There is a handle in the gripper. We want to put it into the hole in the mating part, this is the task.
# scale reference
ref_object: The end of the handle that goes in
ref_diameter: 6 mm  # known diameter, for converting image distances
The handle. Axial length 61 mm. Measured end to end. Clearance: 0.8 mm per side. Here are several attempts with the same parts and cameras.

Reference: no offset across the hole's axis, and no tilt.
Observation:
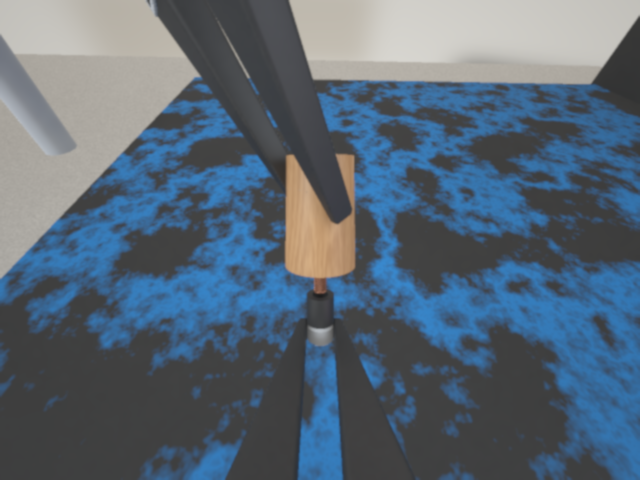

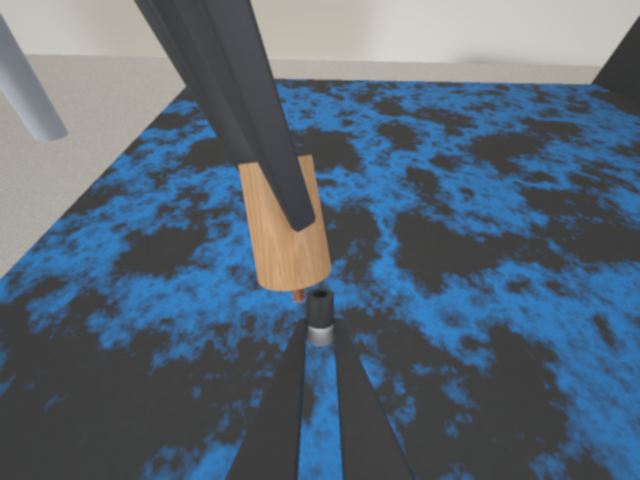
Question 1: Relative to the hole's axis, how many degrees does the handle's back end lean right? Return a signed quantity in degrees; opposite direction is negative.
-7
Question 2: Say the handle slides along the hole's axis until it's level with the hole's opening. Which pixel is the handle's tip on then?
[299, 299]

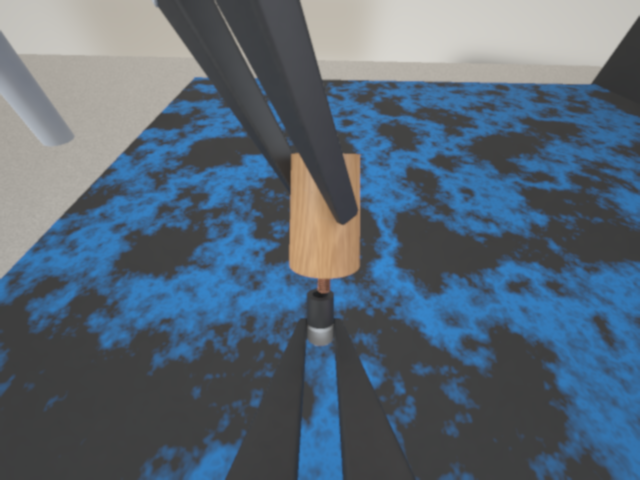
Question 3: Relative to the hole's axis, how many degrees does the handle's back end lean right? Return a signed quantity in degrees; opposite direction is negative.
0
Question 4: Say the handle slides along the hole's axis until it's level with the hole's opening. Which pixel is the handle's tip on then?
[323, 294]

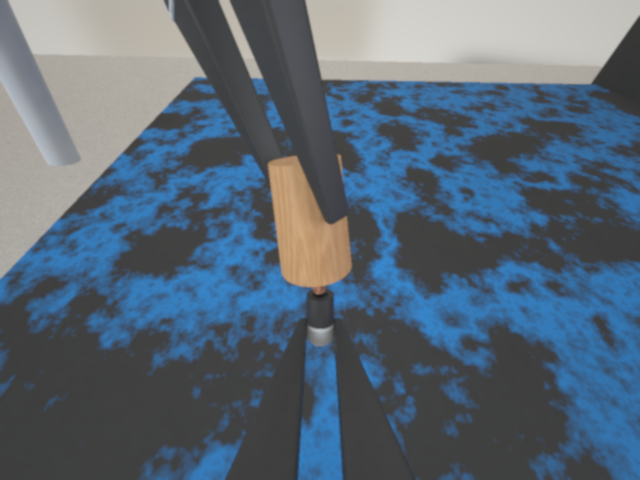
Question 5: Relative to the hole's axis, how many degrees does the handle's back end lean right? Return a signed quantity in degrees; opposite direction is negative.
-5
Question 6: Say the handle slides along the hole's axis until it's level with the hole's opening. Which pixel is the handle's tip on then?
[319, 293]

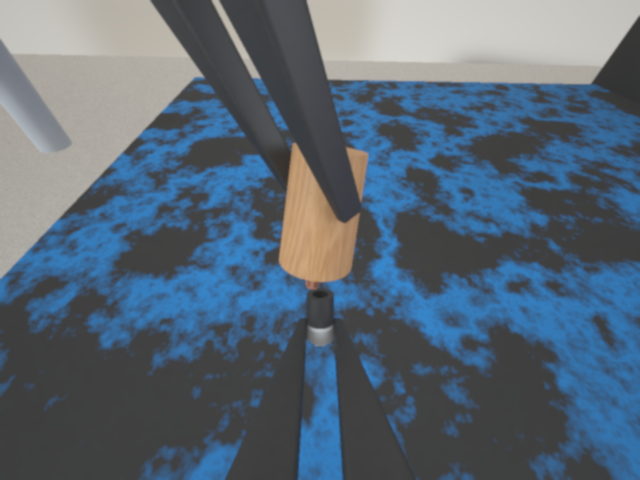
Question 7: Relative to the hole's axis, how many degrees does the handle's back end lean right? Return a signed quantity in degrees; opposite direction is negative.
7
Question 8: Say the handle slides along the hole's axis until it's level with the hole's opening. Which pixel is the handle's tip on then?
[312, 296]

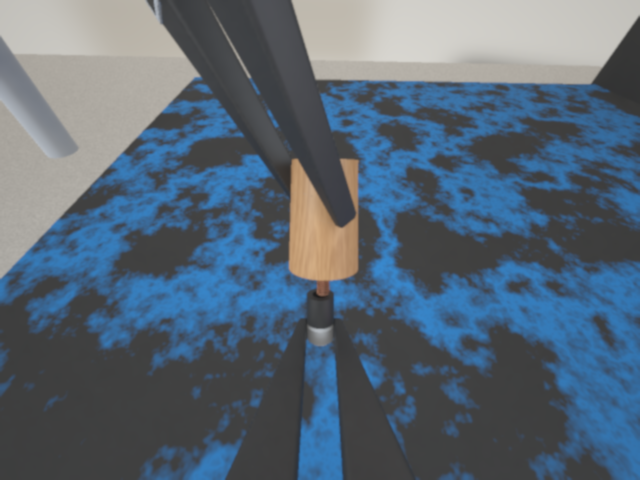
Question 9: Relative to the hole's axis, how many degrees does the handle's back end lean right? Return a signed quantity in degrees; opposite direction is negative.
1
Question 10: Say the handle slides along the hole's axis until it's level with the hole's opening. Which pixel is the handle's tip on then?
[323, 293]

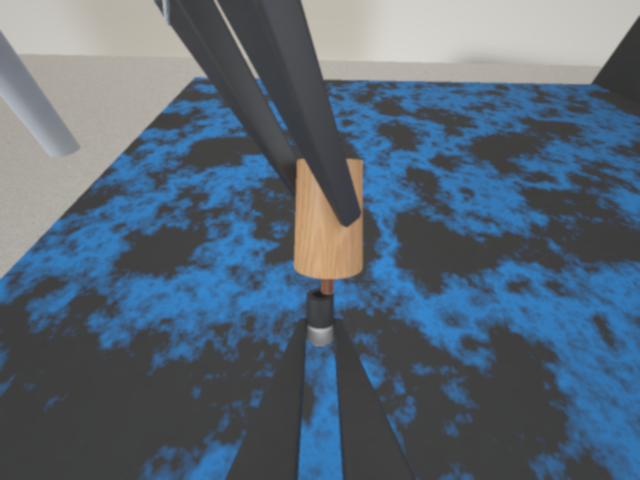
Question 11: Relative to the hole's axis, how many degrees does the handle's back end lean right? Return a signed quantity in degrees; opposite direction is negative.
1
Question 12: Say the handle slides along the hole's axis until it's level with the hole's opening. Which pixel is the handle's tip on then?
[327, 292]

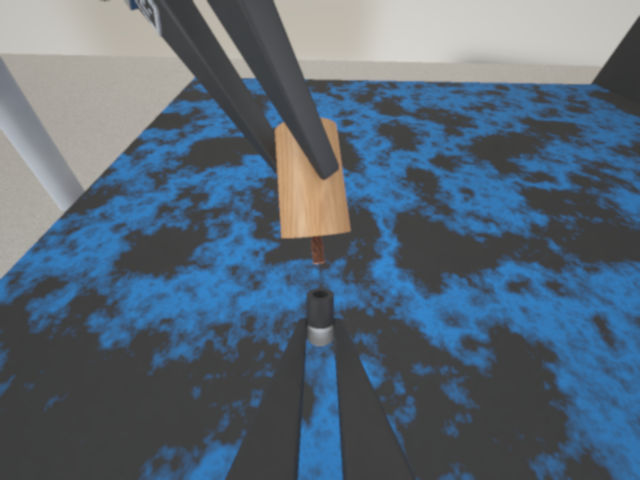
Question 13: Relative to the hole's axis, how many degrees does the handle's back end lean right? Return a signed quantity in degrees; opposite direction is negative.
-5
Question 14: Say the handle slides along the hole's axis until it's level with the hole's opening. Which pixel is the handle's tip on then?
[319, 292]
